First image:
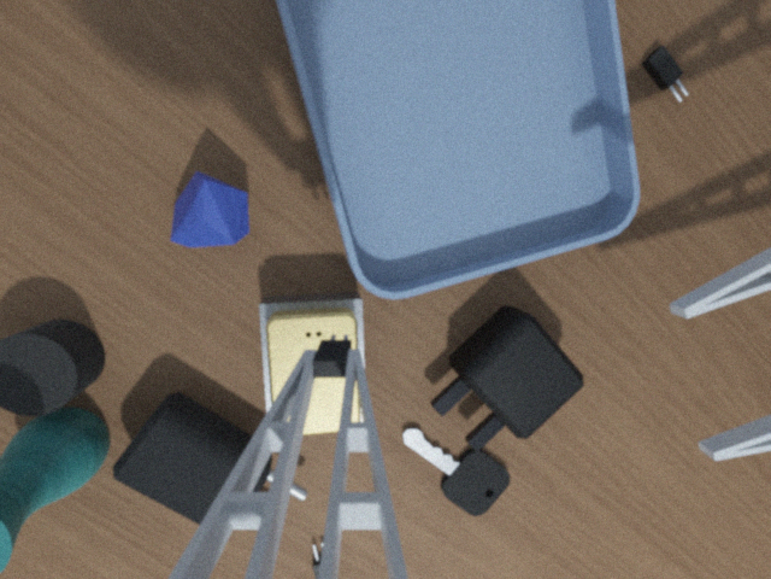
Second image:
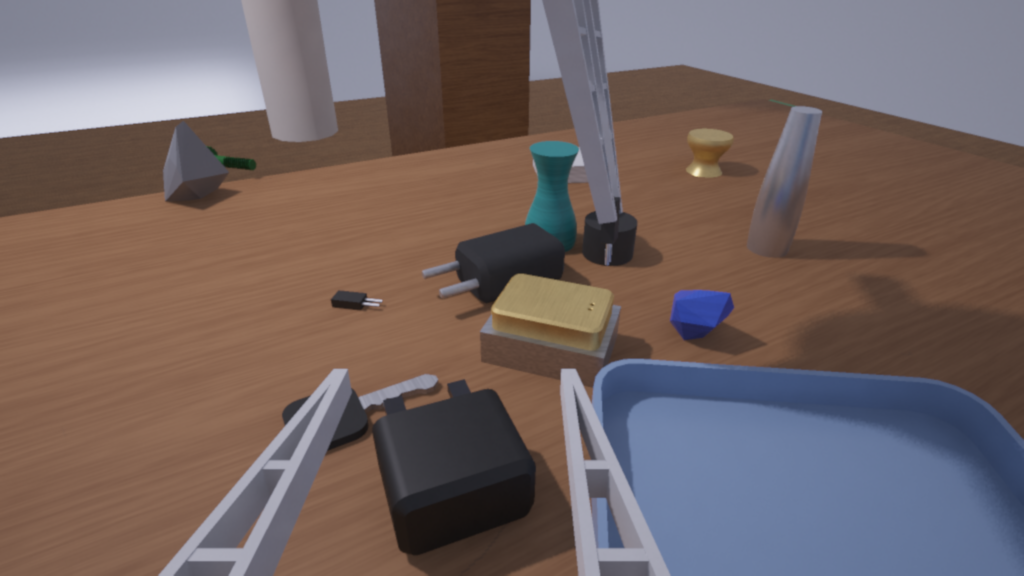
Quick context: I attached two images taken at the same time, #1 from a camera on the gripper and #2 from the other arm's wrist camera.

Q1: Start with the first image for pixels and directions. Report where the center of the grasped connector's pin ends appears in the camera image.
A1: (339, 336)
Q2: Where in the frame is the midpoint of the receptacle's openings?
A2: (313, 334)
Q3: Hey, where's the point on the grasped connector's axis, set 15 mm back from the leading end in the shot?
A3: (333, 357)
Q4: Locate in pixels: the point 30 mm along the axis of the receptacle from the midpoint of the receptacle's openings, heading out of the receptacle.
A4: (313, 364)
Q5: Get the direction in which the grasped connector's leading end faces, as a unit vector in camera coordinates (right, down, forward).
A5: [0.00, -0.24, 0.97]
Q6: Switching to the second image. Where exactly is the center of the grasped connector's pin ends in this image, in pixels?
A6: (607, 263)
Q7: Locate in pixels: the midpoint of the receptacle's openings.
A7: (591, 306)
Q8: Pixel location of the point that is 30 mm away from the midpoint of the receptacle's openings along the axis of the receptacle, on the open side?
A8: (598, 236)
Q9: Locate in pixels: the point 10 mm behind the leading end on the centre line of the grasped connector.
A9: (609, 235)
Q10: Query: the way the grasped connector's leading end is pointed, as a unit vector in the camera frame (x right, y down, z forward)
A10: [0.00, 0.92, 0.39]
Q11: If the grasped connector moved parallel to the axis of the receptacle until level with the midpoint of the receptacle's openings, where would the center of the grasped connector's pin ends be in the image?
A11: (601, 320)
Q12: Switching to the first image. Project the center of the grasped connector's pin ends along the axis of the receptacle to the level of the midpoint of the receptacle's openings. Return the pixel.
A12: (335, 316)
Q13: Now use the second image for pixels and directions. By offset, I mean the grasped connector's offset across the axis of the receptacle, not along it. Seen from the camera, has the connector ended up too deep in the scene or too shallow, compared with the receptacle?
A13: Too shallow
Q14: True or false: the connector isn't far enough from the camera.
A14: True
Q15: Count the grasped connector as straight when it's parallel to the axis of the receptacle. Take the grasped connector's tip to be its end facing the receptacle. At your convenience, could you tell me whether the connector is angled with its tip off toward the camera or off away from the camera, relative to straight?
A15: Toward
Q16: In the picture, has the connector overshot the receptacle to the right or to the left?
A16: It has overshot to the right.
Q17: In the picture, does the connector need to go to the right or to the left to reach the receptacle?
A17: It needs to go to the left.
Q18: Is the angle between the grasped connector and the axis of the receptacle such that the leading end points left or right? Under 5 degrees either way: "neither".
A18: neither
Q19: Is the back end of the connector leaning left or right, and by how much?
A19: Left, 3°
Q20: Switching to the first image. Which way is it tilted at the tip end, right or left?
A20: right
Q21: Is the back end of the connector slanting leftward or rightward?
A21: It slants leftward.
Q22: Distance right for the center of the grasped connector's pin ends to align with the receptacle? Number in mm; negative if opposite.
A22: -8
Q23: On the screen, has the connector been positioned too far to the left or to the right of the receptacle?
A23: It has been positioned too far to the right.
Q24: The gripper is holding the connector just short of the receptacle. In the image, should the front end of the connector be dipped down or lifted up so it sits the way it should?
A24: down
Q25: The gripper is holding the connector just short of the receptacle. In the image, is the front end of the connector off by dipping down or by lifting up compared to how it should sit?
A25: up
